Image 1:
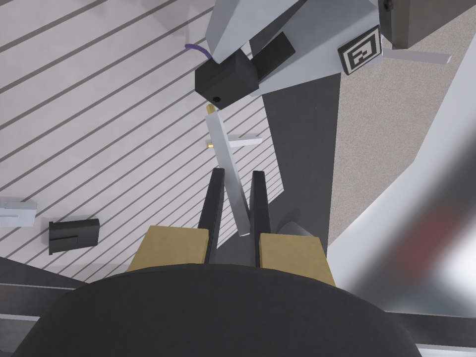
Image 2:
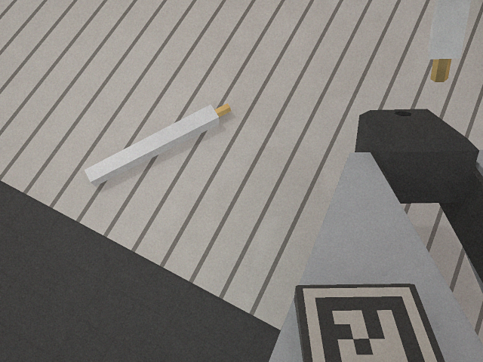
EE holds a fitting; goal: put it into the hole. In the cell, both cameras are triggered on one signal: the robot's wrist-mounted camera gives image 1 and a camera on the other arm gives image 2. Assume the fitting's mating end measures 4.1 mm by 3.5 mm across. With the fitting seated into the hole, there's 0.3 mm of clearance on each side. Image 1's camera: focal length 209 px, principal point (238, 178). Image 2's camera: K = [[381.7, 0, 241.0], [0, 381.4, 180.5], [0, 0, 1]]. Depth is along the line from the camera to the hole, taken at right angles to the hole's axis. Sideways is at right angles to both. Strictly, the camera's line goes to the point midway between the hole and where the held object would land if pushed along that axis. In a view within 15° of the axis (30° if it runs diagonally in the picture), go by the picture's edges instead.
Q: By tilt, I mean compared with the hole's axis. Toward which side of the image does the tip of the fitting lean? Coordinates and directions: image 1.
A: Left
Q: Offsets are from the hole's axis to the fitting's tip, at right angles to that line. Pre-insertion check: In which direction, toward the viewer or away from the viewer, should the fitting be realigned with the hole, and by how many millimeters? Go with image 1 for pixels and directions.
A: Away from the viewer, 6.3 mm
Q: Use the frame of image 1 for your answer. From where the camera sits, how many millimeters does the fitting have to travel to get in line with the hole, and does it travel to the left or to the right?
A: 3.4 mm, to the right
